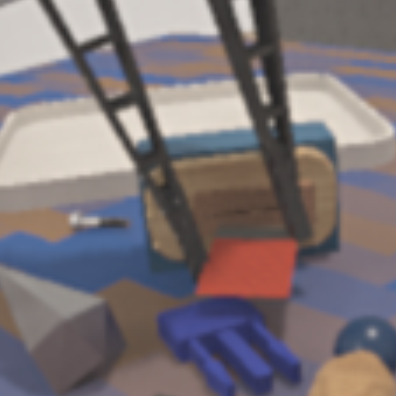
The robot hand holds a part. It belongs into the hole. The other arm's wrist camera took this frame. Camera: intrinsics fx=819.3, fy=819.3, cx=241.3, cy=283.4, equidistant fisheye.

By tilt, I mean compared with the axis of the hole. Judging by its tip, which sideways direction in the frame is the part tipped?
Right
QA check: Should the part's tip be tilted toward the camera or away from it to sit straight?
The tip should be tilted 4° away from the camera.
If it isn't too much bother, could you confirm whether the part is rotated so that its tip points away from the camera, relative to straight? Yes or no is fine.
No
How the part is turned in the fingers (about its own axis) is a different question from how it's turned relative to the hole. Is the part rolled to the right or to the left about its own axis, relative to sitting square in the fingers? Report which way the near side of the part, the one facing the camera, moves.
Right
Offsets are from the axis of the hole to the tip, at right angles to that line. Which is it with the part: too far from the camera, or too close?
Too far from the camera, 2 mm.
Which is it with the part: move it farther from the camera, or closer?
Move it closer to the camera, 2 mm.
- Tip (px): (259, 224)
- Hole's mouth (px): (255, 211)
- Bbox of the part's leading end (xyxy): [220, 222, 297, 226]
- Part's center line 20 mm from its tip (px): (251, 256)
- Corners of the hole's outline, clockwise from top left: (215, 214), (295, 205), (295, 208), (215, 217)
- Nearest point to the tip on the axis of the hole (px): (258, 218)
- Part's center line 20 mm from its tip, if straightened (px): (267, 248)
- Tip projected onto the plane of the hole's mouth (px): (256, 216)
